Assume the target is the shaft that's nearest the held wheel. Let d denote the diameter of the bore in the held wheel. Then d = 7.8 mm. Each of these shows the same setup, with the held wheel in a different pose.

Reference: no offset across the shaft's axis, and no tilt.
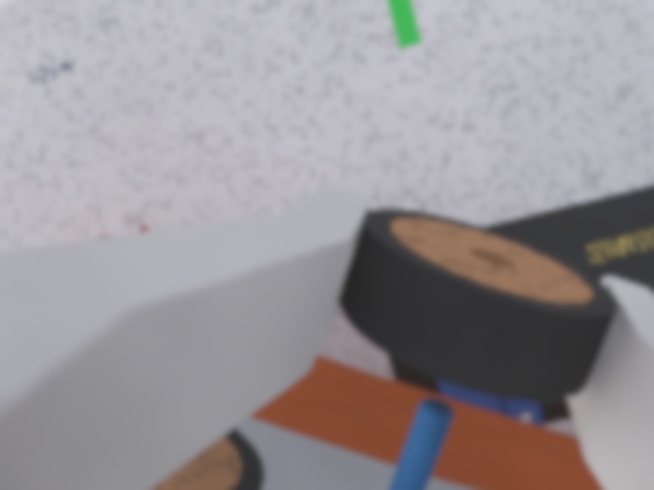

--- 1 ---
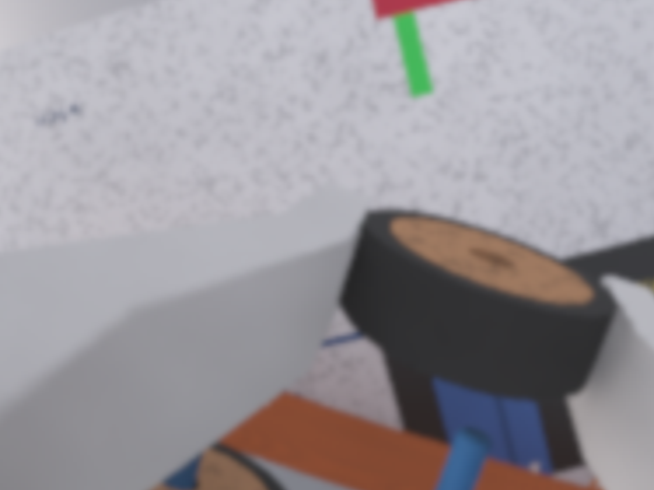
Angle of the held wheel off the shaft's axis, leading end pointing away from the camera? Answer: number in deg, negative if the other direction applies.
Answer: 5.4

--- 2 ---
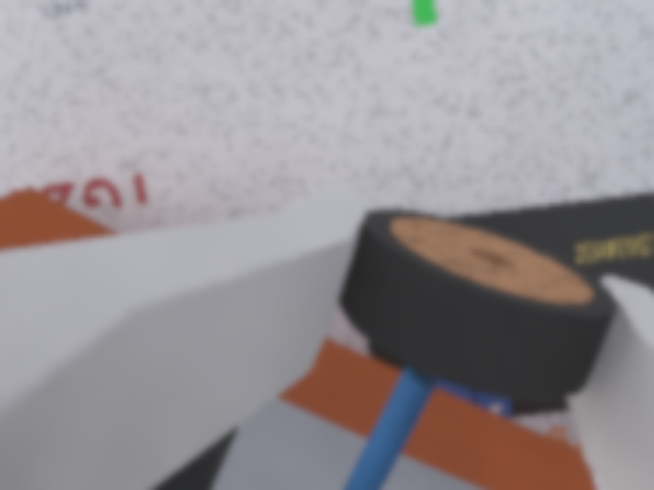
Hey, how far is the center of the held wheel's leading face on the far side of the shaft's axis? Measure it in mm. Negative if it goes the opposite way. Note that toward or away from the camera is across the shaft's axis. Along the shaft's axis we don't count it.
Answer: -1.0
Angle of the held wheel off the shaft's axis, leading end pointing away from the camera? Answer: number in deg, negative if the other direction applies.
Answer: 1.1

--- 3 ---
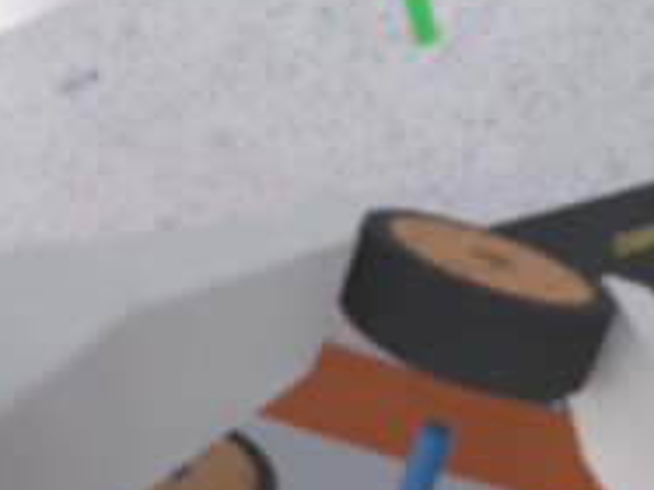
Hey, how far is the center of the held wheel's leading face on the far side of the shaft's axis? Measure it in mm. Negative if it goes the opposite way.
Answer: -0.8
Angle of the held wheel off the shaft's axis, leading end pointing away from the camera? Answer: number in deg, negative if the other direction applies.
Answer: -4.7

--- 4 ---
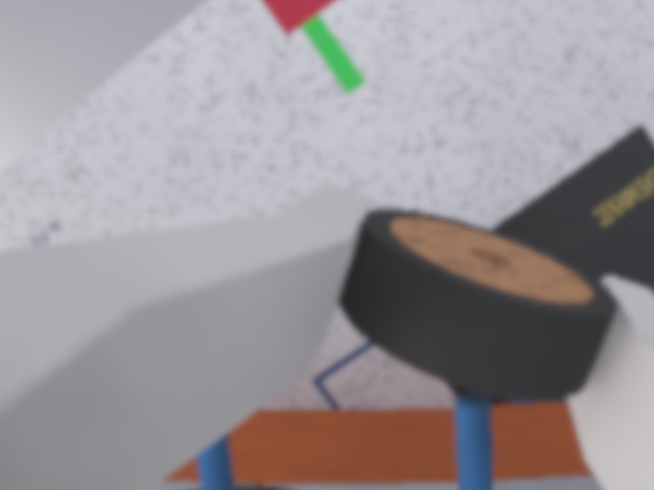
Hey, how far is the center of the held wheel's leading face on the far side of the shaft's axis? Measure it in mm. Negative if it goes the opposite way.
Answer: -0.2
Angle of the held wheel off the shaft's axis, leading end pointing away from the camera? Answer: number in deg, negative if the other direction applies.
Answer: 3.0

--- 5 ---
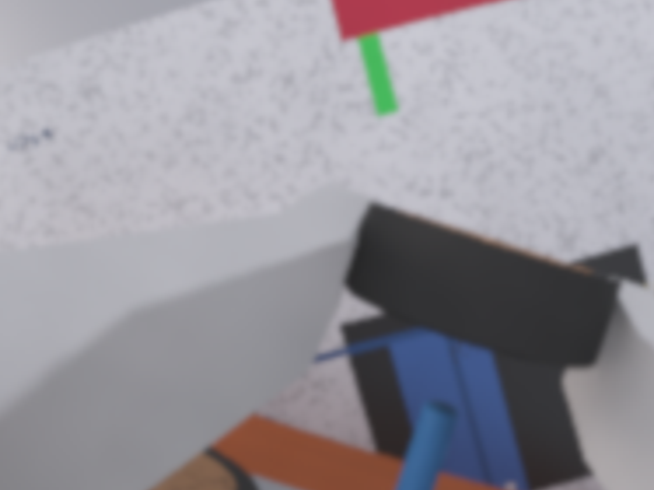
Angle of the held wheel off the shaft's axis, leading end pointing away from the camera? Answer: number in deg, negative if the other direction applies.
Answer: 0.0

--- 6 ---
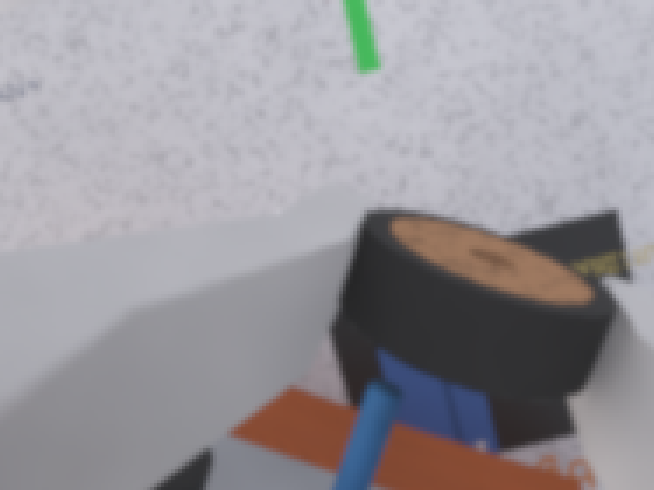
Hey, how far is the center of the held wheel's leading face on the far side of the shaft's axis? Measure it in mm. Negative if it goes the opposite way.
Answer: -0.8
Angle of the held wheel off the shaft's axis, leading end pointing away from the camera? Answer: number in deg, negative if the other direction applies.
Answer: 6.0

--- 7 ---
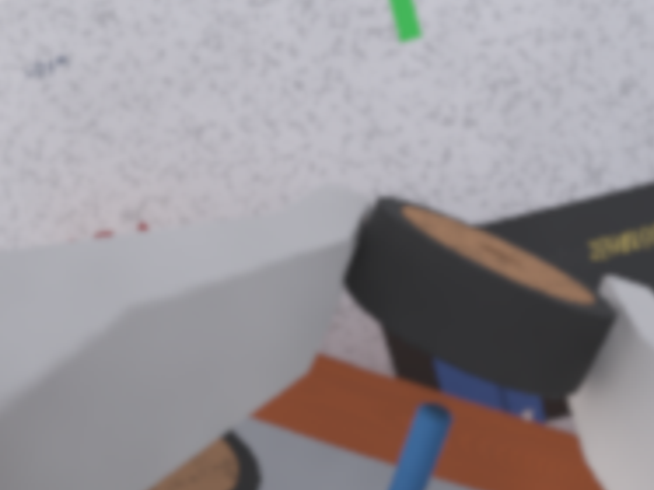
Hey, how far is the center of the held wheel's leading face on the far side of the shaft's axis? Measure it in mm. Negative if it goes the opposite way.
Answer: 2.2
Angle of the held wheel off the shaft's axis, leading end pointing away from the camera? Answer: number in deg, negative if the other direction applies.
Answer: -5.4
